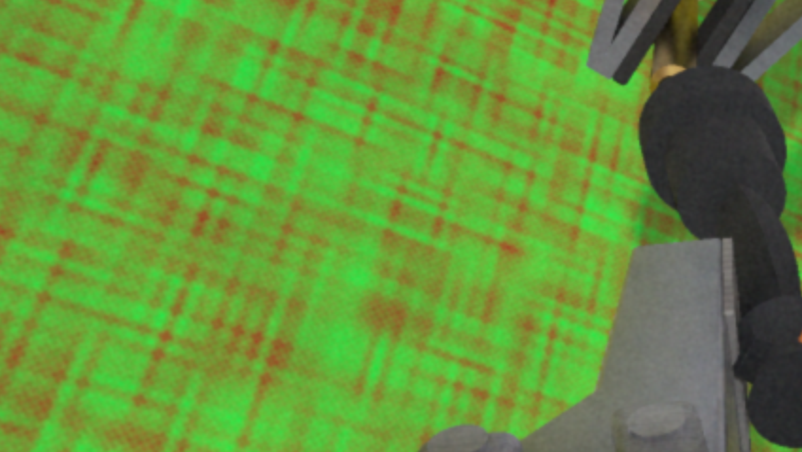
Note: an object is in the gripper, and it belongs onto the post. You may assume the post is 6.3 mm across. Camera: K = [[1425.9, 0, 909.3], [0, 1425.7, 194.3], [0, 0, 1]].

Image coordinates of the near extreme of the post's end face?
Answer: [673, 75]
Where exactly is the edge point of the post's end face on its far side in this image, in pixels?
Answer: [672, 104]
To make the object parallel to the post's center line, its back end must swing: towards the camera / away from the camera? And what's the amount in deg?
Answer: 1 degree towards
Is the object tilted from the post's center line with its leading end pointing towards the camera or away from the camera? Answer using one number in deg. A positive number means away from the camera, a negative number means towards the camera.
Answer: -1
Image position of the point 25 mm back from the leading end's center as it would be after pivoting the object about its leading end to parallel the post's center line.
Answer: [706, 210]
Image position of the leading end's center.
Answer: [706, 128]
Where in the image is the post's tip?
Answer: [672, 90]
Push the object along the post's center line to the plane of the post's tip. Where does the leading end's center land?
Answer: [706, 104]
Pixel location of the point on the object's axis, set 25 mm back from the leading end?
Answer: [738, 214]
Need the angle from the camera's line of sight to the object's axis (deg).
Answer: 25
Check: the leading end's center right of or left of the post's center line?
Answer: right
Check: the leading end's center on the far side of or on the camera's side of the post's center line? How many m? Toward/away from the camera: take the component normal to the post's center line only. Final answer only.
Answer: 0.002 m to the far side
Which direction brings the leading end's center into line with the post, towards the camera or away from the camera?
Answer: towards
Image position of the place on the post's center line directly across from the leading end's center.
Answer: [671, 113]
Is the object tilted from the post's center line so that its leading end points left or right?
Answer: left
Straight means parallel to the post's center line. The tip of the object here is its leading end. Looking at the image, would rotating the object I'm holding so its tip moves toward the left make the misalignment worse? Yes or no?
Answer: Yes
